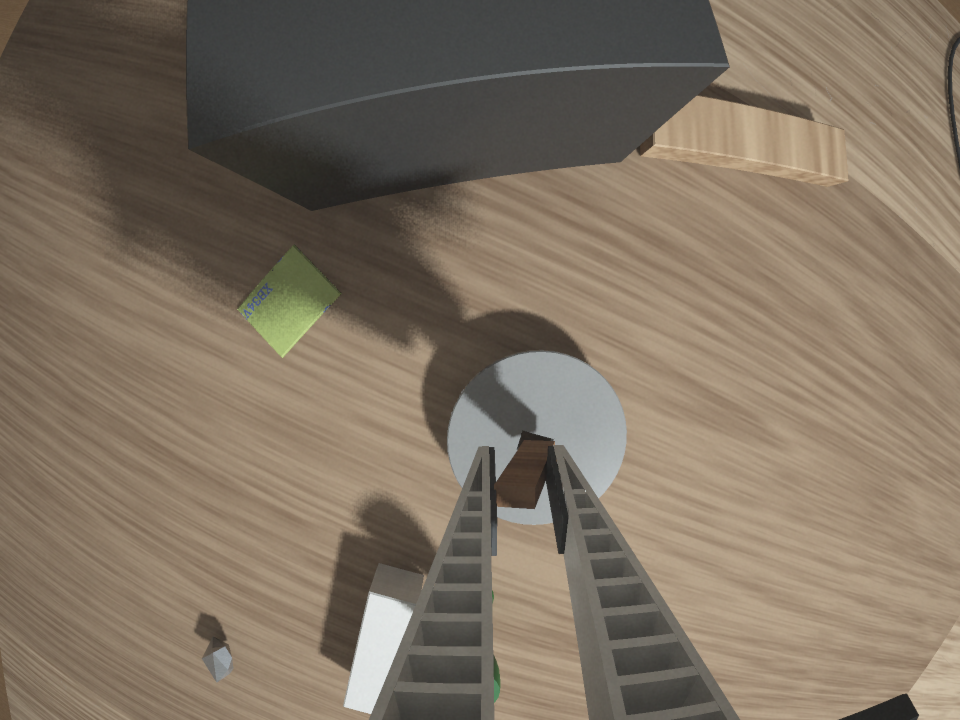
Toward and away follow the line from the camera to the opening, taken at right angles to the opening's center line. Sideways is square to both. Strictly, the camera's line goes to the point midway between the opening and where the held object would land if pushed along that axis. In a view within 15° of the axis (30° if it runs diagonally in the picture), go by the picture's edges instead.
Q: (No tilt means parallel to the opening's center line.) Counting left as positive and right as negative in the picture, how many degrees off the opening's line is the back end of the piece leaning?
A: 13°
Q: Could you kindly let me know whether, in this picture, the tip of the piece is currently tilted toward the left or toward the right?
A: The tip is tilted toward the right.
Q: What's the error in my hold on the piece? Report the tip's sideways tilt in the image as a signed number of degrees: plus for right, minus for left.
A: 13°
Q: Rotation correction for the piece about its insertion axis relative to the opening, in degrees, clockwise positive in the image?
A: +17
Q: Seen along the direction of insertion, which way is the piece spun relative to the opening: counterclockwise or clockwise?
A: It's spun counterclockwise.
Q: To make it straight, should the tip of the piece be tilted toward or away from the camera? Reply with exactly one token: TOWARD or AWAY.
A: TOWARD
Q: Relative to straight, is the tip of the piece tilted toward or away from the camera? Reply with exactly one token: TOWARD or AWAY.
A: AWAY
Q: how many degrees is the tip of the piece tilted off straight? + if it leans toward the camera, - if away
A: -7°
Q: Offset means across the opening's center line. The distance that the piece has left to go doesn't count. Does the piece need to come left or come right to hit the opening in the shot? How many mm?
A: Left, 0.6 mm
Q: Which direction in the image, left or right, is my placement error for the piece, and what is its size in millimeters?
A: Right, 0.6 mm
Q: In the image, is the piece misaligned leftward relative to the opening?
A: No
